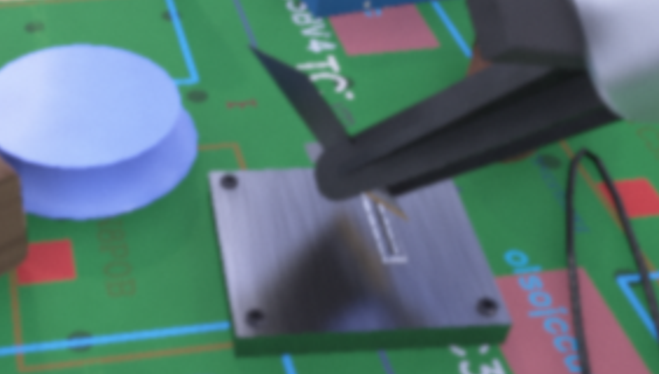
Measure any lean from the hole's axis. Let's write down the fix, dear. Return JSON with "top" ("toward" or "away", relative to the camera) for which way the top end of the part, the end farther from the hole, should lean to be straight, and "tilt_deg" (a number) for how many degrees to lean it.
{"top": "away", "tilt_deg": 13}

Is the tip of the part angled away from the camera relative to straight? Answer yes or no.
yes

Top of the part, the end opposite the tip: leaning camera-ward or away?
Camera-ward

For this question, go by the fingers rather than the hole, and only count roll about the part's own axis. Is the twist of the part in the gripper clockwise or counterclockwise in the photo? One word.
clockwise

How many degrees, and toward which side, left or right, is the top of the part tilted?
32 degrees, left

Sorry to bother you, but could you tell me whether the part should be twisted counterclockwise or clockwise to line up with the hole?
Clockwise

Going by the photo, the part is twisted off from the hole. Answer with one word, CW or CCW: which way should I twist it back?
CW

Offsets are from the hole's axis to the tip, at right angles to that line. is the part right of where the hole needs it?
no

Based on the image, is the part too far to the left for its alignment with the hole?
Yes

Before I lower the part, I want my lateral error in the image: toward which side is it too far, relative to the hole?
The left.
